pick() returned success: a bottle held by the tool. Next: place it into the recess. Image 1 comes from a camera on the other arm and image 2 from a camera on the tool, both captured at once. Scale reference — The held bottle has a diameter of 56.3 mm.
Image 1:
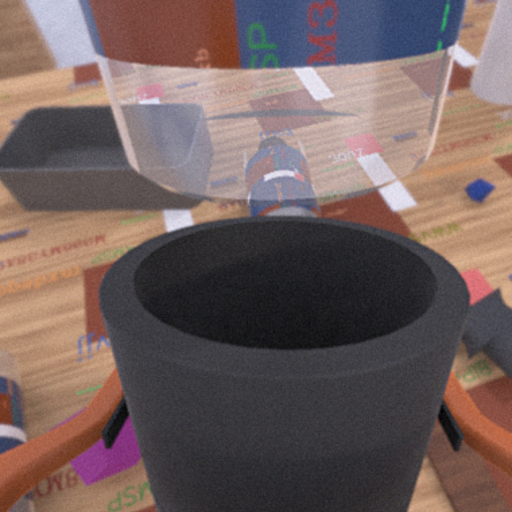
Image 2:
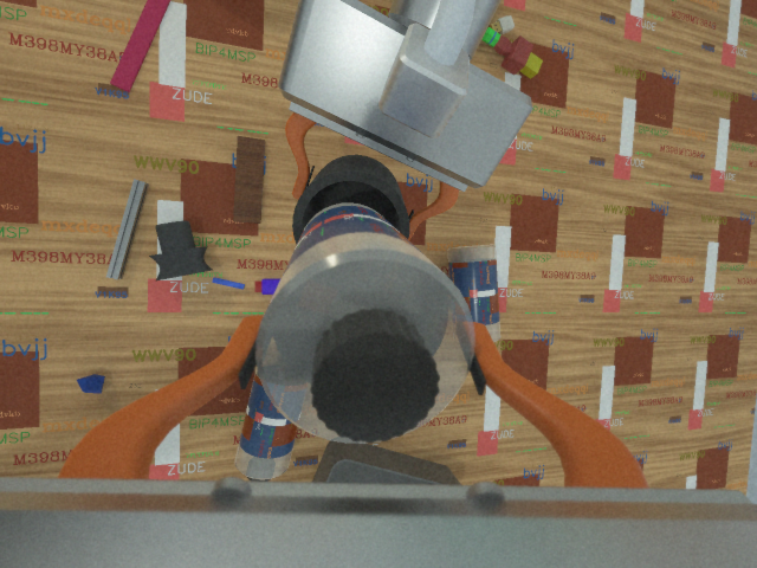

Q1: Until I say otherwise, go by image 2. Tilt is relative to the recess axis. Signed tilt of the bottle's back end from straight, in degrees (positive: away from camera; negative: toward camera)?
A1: -11°
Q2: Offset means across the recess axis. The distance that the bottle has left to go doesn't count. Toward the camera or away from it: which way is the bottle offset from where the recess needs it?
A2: Away
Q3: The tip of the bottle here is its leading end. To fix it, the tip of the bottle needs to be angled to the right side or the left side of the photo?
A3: It needs to be angled to the right side.
